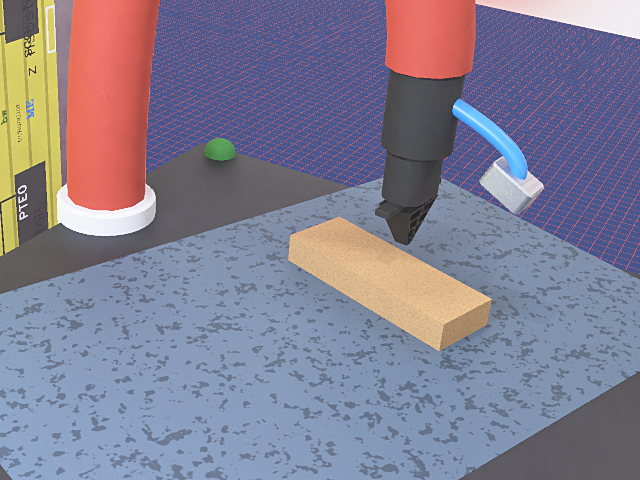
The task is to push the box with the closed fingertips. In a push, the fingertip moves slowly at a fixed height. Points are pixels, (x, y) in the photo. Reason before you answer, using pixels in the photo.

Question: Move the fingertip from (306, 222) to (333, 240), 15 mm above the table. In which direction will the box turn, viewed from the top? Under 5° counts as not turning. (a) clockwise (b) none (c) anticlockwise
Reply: Center of mass: (385, 278)
The line of the push goes through the center of mass.
That leaves almost no lever to turn it.
Answer: b
